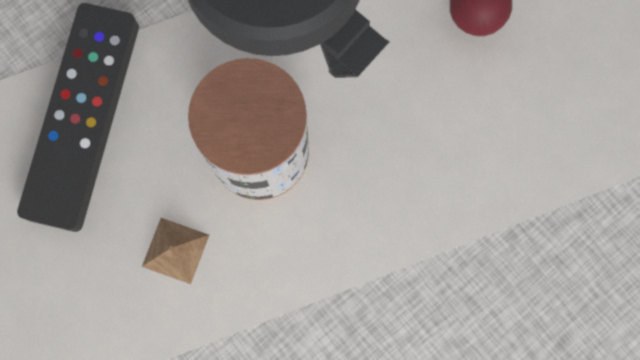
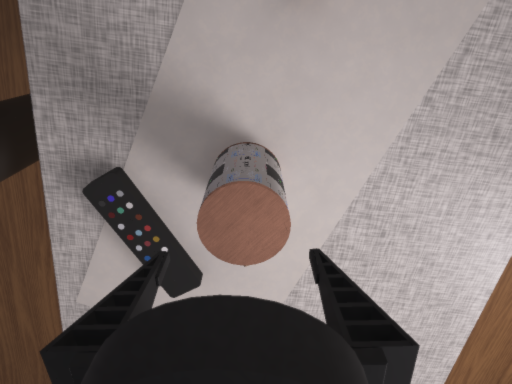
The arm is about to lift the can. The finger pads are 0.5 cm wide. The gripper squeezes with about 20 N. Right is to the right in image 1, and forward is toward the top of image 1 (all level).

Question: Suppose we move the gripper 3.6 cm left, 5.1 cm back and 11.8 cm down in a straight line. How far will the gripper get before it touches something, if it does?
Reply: About 10.3 cm
